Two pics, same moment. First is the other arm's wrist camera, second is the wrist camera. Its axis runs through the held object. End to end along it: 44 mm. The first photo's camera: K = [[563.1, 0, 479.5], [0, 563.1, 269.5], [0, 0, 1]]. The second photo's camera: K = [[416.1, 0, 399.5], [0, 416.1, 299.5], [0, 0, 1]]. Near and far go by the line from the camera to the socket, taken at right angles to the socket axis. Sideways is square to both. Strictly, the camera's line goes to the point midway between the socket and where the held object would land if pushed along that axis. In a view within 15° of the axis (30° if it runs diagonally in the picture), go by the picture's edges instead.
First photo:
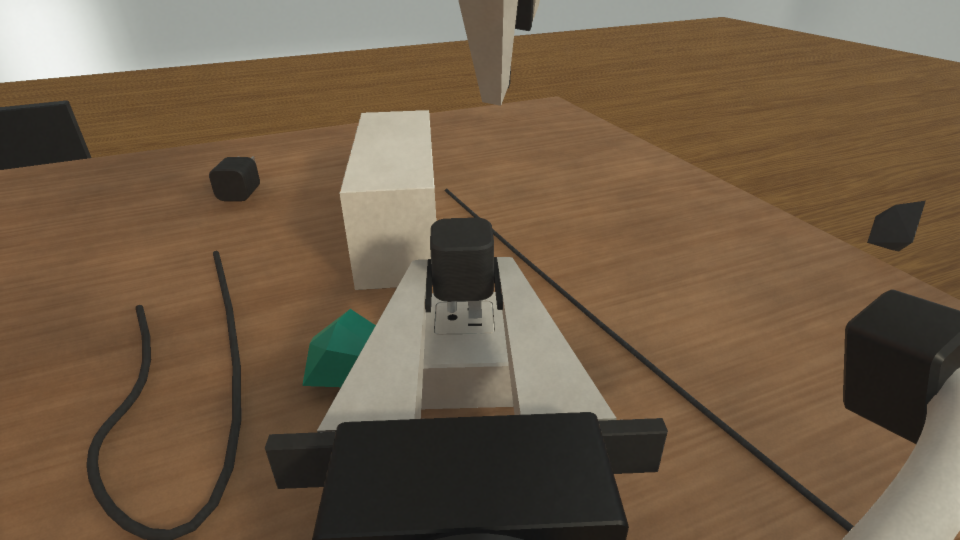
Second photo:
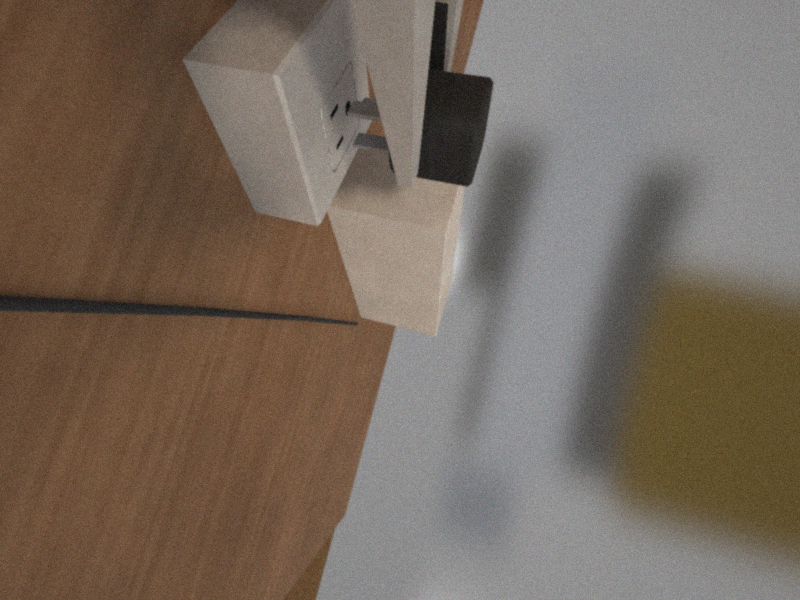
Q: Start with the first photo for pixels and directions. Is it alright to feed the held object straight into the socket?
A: No. Shift the held object 3 mm to the far side. Then push it straight in.
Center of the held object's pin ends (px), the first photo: (464, 310)
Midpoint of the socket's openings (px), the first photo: (464, 317)
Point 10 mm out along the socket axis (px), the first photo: (463, 300)
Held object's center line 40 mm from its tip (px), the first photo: (461, 239)
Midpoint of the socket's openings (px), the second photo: (342, 118)
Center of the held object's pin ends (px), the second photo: (357, 115)
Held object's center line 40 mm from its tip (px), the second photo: (470, 133)
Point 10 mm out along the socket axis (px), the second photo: (368, 123)
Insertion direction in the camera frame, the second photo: [-0.96, -0.24, 0.16]
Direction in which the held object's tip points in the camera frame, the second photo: [-0.96, -0.23, 0.18]
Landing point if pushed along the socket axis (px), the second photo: (341, 112)
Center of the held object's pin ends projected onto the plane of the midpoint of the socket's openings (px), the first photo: (464, 320)
